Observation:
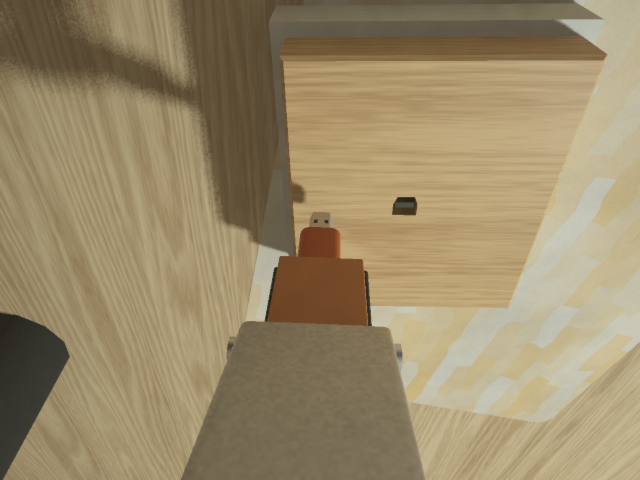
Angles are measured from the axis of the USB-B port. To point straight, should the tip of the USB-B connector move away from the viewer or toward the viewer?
toward
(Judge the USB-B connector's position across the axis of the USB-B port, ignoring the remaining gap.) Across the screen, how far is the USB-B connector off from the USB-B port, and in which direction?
29.3 mm to the left
